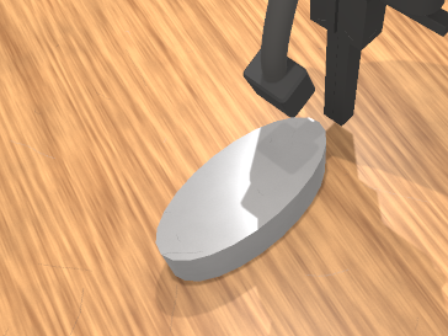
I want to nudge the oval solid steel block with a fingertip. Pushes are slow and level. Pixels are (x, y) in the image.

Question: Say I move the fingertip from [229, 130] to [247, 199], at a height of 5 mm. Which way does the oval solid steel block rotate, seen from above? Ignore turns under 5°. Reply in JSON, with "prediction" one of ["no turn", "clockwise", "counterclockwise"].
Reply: {"prediction": "no turn"}
